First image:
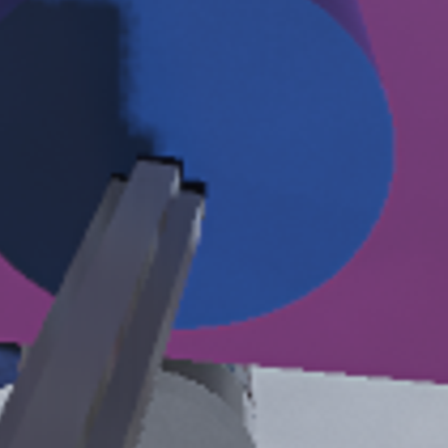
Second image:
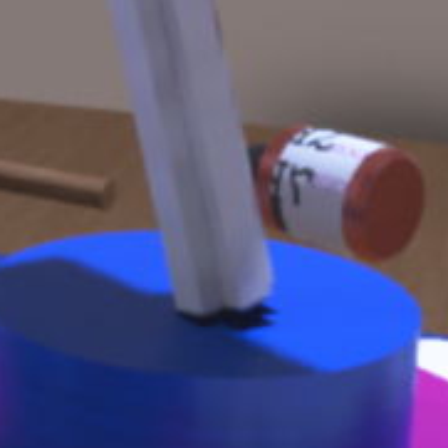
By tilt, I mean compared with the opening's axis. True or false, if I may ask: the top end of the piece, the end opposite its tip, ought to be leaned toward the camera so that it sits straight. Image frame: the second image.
True

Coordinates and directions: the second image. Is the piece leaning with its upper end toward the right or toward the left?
Its upper end is leaning toward the left.

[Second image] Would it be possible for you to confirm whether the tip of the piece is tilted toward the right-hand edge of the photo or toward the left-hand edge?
It is tilted toward the right-hand edge.
